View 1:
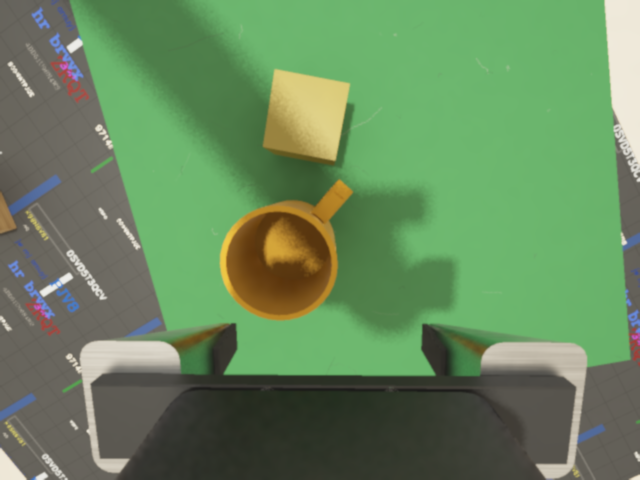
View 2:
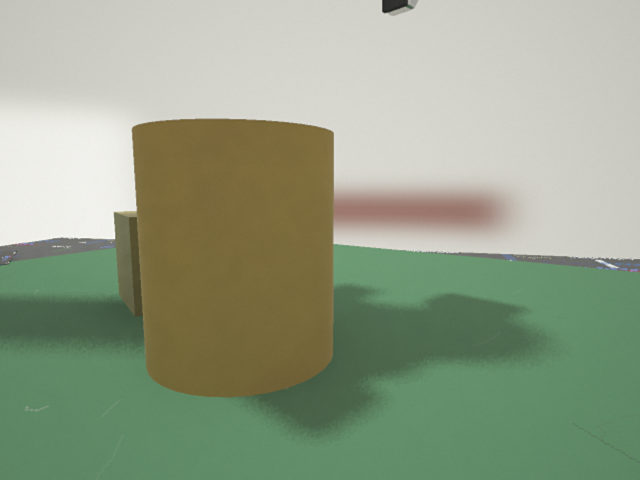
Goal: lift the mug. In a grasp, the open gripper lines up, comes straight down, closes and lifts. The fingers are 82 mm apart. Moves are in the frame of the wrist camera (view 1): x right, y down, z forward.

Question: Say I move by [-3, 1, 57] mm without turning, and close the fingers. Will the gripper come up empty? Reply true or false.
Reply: true
